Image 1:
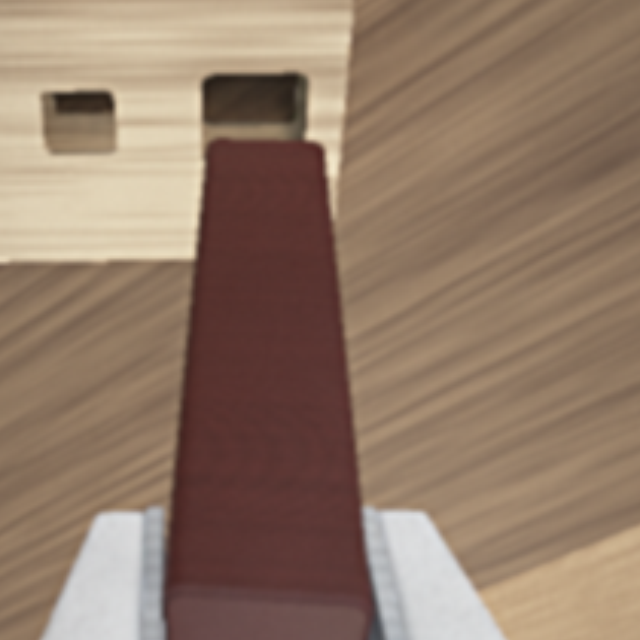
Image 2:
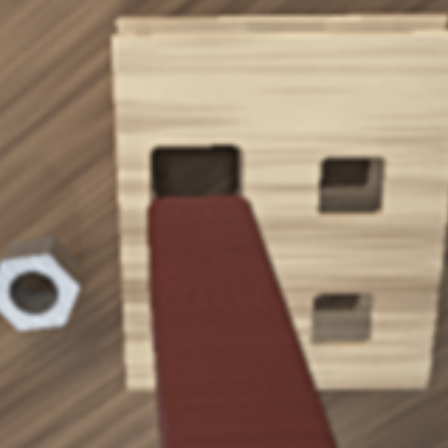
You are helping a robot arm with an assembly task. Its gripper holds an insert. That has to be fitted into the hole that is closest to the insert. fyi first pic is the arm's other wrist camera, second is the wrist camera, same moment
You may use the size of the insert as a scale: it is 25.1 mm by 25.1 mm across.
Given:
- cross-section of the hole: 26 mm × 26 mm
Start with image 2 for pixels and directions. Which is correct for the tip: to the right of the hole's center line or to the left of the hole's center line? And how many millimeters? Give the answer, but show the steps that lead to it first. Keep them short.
Tip at x=198, y=242, hole at x=196, y=188
Gap along the axis ≈ 30.1 mm
Pushed straight in, it lands at x=197, y=192
Its miss has a component of 0.1 px right
Scale that way ≈ 3.63 px/mm
Offset = 0.1 / 3.63 = 0.0 mm
Answer: 0.0 mm
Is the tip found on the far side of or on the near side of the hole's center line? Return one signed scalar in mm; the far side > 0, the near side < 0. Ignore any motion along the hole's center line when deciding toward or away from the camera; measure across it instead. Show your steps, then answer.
Image 2: tip at x=198, y=242, hole at x=196, y=188
Image 1: tip at x=263, y=186, hole at x=254, y=120
Let g be the gap along the axis, d the offset away from image 2's camera, and s the offset to the right in image 2
s ≈ 0.0 mm
In image 2 it looks 13.1 mm out along the axis: 0.4 g + 0.92 d = 13.1
In image 1 it looks 14.3 mm out along the axis: 0.51 g - 0.86 d - 0.09 s = 14.3
Solving: g = 30.0 mm, d = 1.2 mm
Answer: +1.2
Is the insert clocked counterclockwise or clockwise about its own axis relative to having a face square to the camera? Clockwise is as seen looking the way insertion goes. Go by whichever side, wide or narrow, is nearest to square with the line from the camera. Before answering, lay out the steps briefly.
Across its tip, its midline runs from x=151, y=244 to x=246, y=241
Square to the camera, that would run from x=151, y=252 to x=245, y=233
So it's rolled about 10° clockwise
Answer: Clockwise
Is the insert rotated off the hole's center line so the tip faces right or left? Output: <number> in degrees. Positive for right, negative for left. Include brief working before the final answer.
Tip at x=198, y=242
50 mm back along its center line: x=222, y=362
If it were straight, that would be at x=203, y=363
The difference has a component of 19.7 px right
At about 5.3 px/mm, that's 19.7 / 5.3 = 3.7 mm
Its back end leans asin(3.7 / 50) = 4° that way, so its tip points left
Answer: -4
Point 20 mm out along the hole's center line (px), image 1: x=260, y=165
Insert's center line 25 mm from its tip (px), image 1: x=263, y=259
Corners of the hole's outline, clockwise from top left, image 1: x=200, y=73, x=311, y=71, x=304, y=164, x=201, y=166
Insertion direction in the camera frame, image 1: [0.00, -0.56, 0.83]
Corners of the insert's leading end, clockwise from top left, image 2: x=150, y=200, x=247, y=197, x=245, y=282, x=151, y=286
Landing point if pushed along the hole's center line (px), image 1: x=254, y=116
